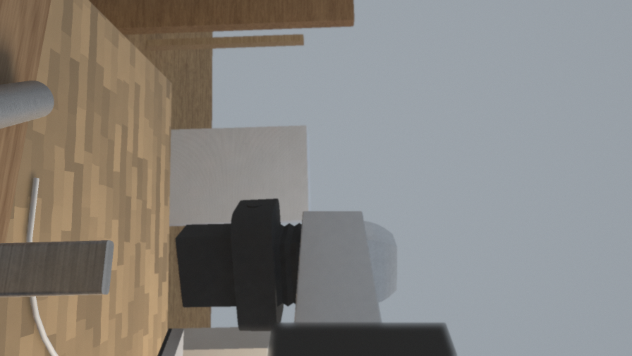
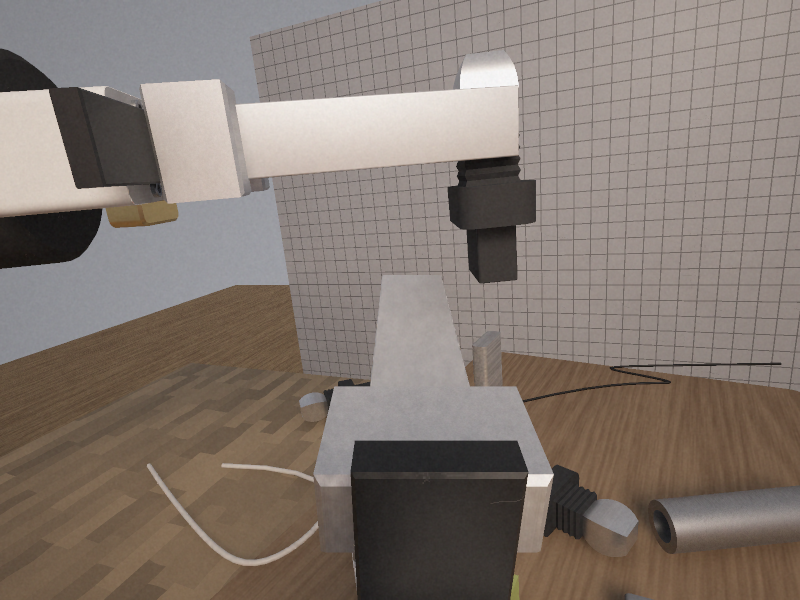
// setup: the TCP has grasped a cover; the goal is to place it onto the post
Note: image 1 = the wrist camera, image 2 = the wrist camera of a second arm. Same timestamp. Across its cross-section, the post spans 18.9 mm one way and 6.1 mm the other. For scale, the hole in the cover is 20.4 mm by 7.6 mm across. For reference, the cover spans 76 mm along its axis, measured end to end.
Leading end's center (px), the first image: (184, 265)
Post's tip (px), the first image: (107, 267)
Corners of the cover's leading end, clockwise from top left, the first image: (186, 223), (193, 289), (182, 308), (174, 237)
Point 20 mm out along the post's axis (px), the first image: (163, 265)
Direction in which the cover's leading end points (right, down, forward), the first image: [-1.00, 0.02, 0.03]
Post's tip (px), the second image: (486, 338)
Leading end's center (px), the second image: (491, 274)
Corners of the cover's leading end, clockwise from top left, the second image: (468, 269), (502, 266), (518, 280), (479, 284)
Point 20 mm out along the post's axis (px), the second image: (484, 290)
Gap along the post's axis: 26.6 mm
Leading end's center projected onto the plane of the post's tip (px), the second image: (494, 339)
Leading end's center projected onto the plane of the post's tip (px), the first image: (111, 267)

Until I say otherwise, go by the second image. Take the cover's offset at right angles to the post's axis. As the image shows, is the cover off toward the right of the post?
Yes

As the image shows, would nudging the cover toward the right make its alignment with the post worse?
Yes

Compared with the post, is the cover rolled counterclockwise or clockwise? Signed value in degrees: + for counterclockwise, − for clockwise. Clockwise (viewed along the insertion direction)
31

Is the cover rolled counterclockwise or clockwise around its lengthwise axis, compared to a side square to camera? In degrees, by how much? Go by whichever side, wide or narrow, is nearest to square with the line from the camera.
10 degrees counterclockwise

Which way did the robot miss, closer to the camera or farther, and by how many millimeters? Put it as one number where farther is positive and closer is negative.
-0.9 mm

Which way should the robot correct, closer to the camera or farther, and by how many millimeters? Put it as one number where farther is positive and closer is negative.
+0.9 mm

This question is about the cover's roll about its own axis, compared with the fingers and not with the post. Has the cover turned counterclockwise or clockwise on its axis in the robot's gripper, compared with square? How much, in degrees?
9 degrees clockwise

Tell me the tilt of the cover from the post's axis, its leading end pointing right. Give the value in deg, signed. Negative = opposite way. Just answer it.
0

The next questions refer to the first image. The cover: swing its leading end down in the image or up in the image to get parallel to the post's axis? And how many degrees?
0 degrees

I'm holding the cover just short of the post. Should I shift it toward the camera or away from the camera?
I should shift it toward the camera.

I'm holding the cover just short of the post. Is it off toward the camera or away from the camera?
It's off away from the camera.

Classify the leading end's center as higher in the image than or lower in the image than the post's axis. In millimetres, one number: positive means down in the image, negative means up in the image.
0.1
